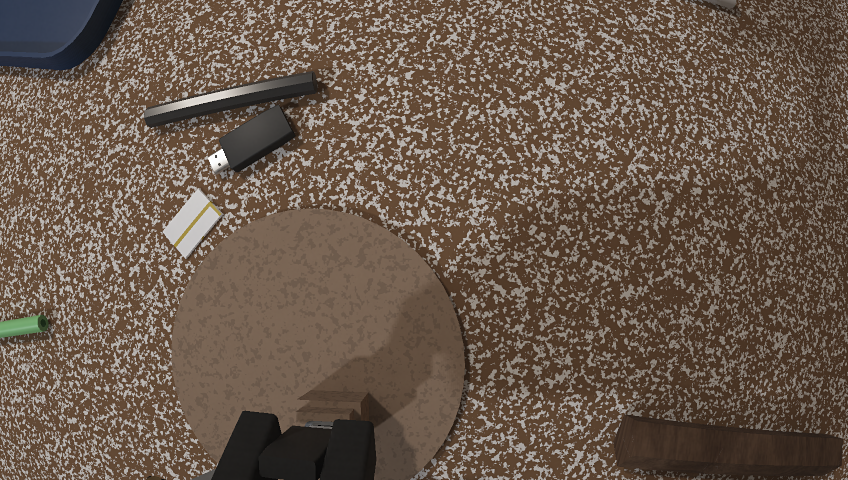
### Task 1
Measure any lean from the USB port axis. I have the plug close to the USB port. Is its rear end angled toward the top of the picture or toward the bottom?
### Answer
Bottom
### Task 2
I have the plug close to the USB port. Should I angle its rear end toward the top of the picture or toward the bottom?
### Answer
Top
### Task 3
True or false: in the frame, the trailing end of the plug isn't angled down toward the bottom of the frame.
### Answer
False
